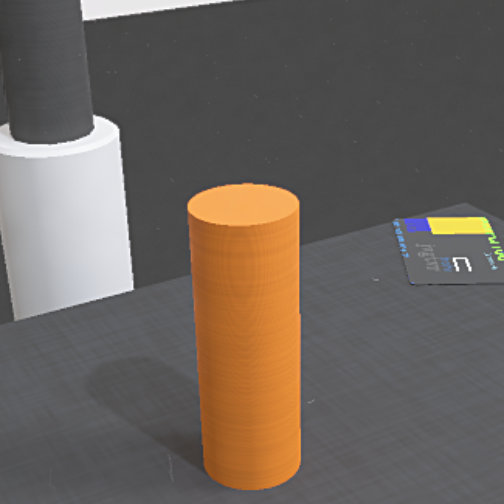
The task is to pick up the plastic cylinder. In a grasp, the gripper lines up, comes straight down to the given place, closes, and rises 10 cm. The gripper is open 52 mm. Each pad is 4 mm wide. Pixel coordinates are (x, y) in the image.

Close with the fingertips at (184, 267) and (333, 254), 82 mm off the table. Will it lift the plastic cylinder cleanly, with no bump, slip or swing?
Yes
